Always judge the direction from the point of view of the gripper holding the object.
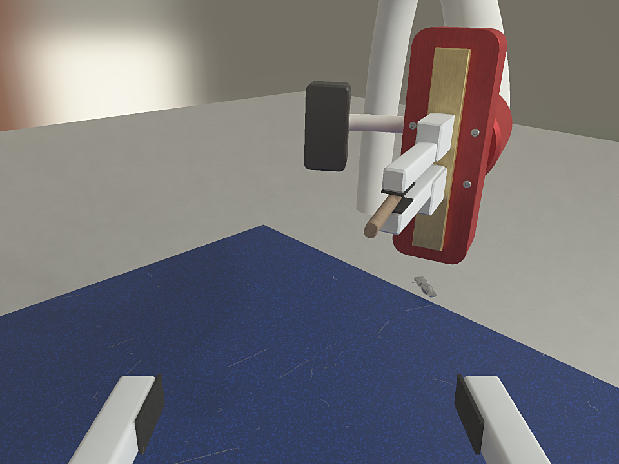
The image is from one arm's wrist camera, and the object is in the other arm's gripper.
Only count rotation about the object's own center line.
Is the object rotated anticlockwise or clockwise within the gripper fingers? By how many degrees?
16° anticlockwise
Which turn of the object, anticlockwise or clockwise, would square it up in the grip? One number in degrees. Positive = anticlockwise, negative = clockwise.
-16
